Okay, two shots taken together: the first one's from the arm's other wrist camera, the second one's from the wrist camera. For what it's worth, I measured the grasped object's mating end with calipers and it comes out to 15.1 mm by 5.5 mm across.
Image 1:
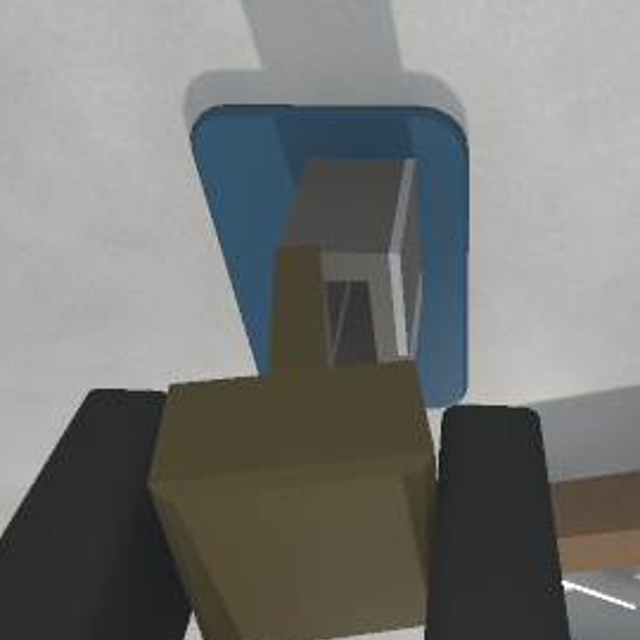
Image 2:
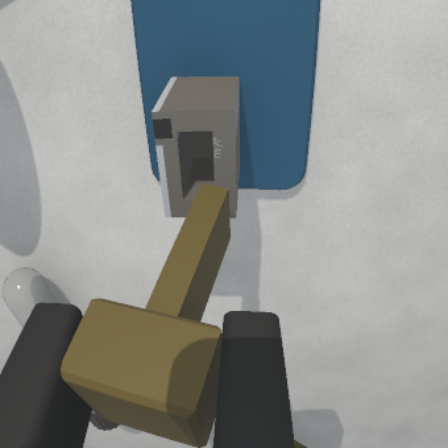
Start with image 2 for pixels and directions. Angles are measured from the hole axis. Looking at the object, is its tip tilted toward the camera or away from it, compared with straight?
toward
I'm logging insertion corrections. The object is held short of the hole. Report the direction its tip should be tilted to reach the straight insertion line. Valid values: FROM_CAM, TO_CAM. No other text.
FROM_CAM
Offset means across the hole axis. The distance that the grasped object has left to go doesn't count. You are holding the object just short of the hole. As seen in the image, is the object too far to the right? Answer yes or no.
Yes
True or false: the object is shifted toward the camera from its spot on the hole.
False
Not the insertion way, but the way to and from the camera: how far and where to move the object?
7.3 mm closer to the camera
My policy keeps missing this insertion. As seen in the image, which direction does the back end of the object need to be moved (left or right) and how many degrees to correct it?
Right, 10.5 degrees
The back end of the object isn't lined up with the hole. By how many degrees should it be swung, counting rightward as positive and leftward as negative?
+10.5°
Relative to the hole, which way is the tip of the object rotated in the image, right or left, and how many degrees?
Right, 10.5 degrees
